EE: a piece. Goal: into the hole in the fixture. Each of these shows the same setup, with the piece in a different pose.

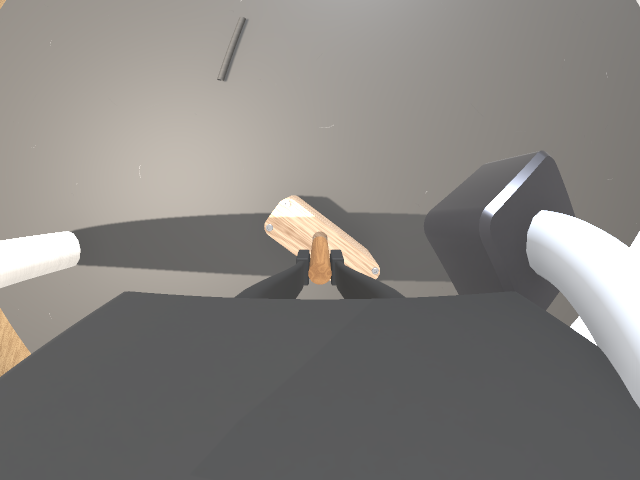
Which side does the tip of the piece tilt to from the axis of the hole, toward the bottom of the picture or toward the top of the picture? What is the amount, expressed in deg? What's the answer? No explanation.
0 degrees
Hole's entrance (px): [320, 239]
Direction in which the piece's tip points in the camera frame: [0.00, -0.20, 0.98]

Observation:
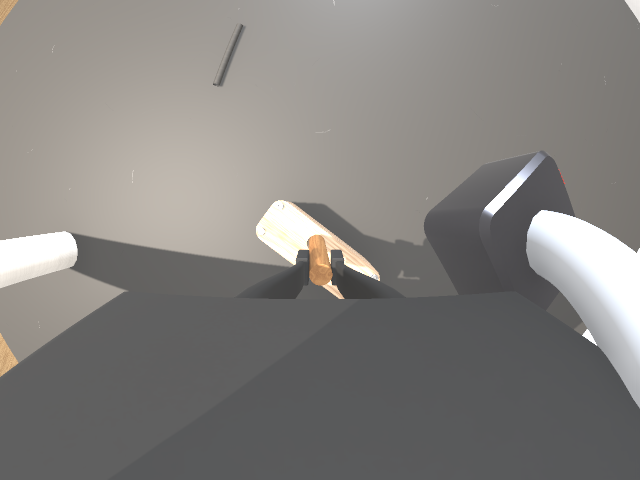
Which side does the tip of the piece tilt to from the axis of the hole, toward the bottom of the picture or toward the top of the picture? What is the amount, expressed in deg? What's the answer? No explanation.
7 degrees up
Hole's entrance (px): [314, 243]
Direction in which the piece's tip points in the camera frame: [-0.04, -0.22, 0.97]

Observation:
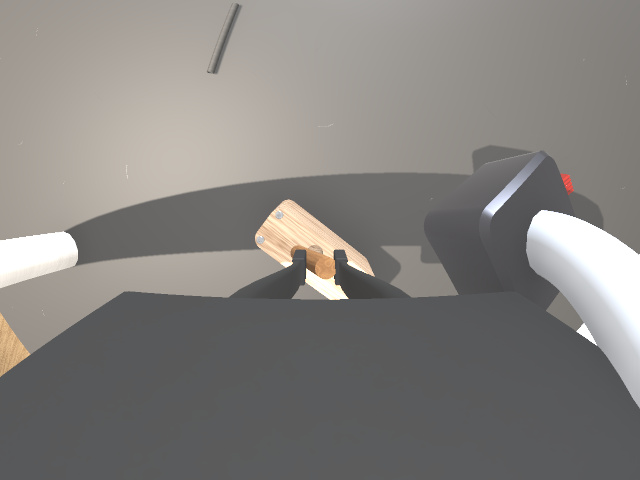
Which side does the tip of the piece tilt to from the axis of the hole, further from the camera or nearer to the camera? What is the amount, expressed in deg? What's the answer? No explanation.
13 degrees further
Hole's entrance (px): [314, 252]
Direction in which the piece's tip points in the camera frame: [-0.27, -0.06, 0.96]

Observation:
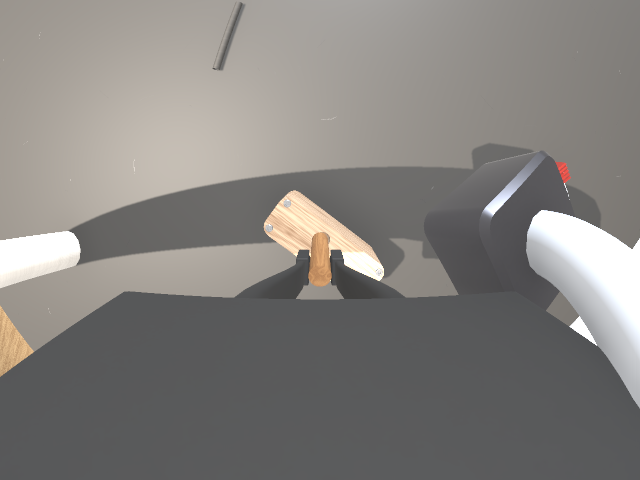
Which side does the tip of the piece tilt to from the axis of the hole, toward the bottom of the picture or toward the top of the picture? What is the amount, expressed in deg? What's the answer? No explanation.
0 degrees
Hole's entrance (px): [322, 239]
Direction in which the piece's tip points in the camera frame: [0.00, -0.26, 0.97]

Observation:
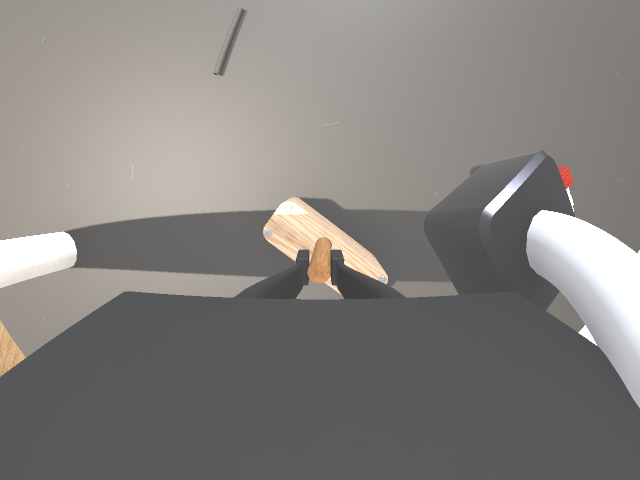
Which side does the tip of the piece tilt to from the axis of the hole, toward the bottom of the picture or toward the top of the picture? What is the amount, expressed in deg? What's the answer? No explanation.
2 degrees down
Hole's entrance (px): [323, 245]
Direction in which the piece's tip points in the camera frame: [0.04, -0.17, 0.99]
